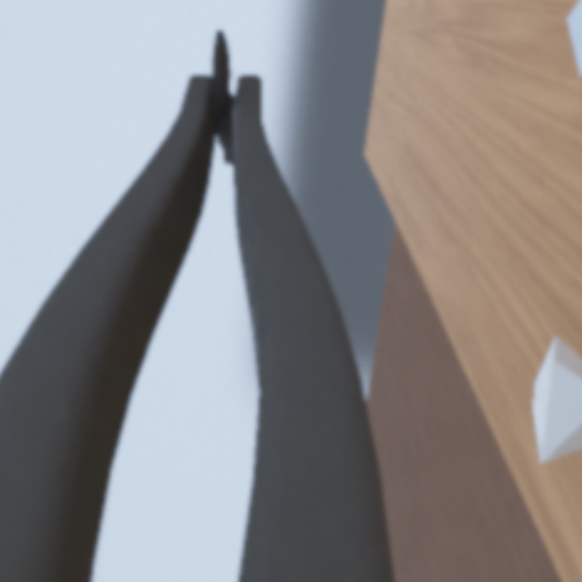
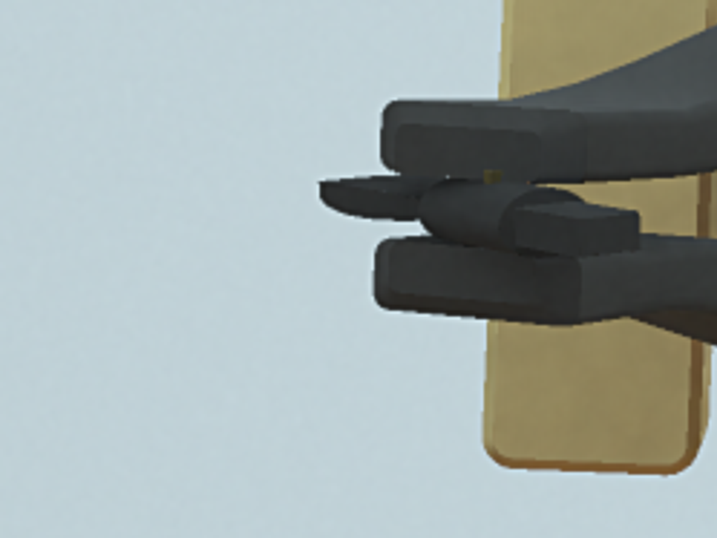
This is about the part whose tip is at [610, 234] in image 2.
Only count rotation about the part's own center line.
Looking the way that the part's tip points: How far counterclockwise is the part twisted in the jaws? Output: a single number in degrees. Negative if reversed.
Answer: -5
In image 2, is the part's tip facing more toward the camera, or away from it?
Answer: Toward
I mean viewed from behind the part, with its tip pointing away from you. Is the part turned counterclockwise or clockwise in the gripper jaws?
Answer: Clockwise
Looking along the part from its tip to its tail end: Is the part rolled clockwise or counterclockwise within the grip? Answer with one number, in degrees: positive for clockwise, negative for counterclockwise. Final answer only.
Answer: -5
